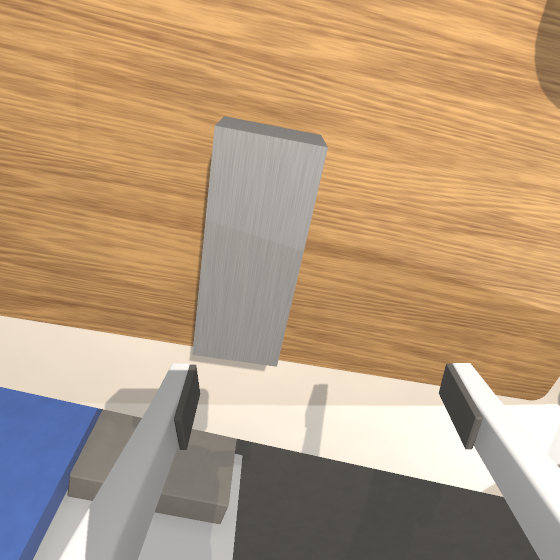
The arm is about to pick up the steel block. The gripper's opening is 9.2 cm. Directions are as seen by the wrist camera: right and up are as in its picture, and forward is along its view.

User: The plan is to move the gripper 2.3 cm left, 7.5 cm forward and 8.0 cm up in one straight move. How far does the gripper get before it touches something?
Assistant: All the way

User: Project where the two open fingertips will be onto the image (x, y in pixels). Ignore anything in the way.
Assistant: (185, 205) and (347, 204)

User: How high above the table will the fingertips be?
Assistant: 4.5 cm

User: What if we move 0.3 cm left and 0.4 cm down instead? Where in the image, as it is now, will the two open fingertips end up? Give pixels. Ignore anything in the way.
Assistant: (190, 390) and (433, 389)

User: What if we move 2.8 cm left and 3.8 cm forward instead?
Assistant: (156, 358) and (350, 358)

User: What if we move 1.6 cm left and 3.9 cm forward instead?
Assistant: (181, 358) and (375, 358)

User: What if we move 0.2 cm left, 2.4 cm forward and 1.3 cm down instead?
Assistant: (205, 395) and (415, 394)
